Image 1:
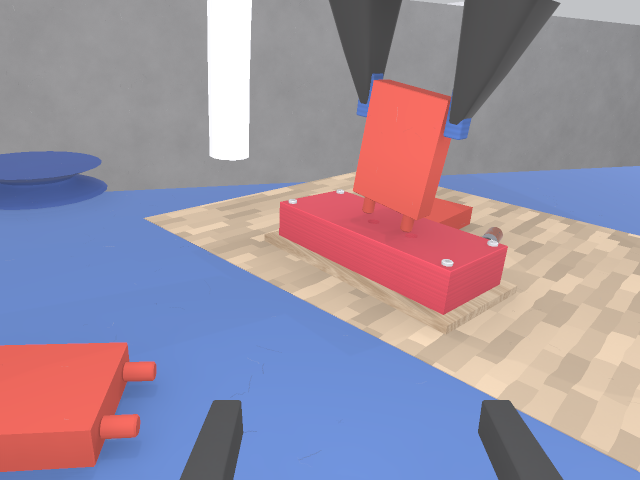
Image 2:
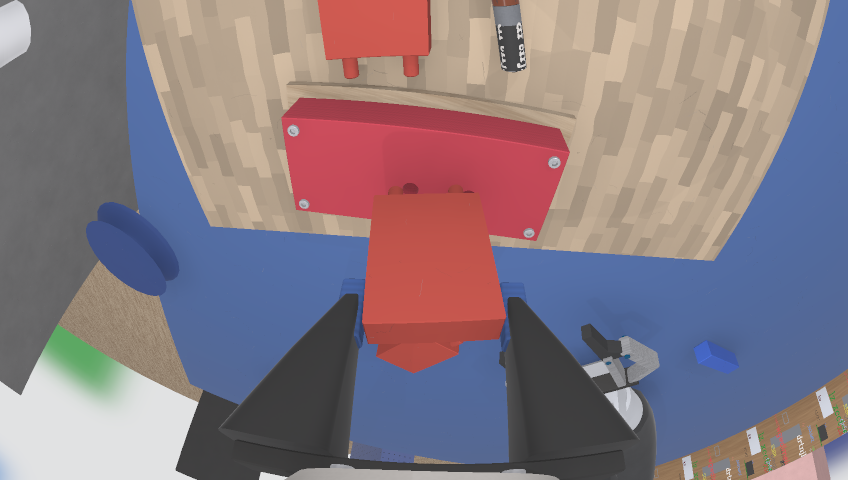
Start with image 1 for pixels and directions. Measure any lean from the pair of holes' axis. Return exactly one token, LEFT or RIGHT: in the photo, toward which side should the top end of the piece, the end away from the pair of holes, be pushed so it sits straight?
LEFT
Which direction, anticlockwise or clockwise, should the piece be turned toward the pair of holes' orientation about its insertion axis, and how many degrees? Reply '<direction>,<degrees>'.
clockwise,5
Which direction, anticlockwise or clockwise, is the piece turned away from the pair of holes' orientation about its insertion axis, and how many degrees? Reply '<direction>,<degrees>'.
anticlockwise,5
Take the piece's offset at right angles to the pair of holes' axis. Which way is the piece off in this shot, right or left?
It's off to the left.
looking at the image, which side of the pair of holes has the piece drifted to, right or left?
left
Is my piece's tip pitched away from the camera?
Yes.
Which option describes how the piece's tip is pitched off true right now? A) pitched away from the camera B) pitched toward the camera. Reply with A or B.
A
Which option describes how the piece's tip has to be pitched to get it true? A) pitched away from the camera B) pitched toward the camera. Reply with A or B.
B
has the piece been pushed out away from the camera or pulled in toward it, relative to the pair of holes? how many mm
pushed out away from the camera, 5.5 mm
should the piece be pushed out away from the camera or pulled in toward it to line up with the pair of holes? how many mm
pulled in toward the camera, 5.5 mm
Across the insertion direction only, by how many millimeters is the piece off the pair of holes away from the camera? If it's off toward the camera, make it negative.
+5.5 mm
